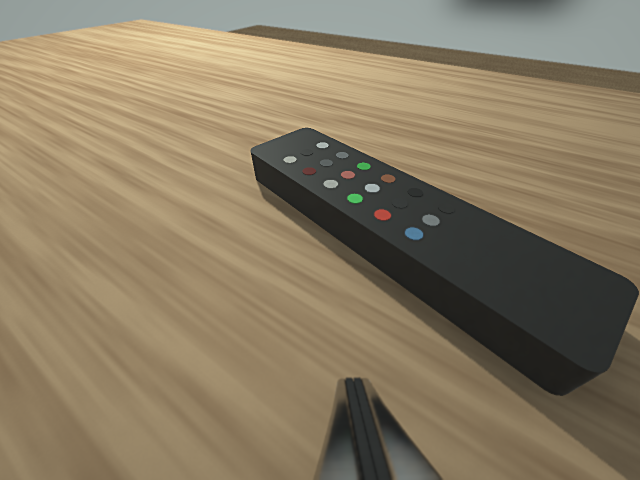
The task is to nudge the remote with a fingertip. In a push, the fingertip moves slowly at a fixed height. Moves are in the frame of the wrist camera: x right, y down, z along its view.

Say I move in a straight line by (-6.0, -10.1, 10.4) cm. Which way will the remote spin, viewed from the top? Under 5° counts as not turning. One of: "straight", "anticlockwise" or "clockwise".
straight
